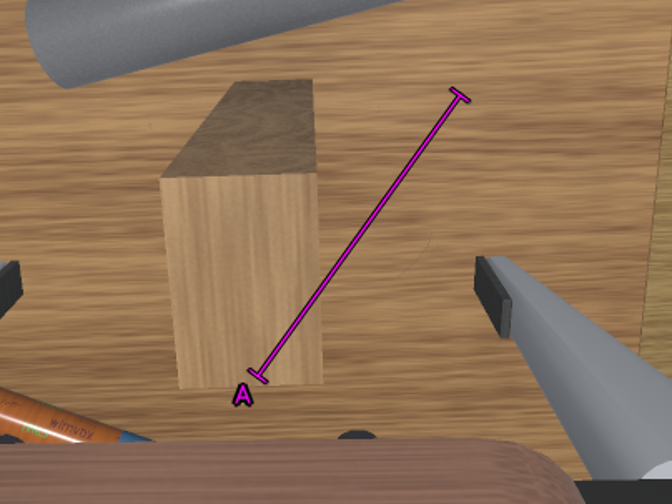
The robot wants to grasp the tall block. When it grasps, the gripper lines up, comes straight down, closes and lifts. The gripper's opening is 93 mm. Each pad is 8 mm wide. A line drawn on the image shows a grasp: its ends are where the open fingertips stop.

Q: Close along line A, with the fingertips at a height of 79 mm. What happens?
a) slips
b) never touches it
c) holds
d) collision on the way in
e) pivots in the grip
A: a
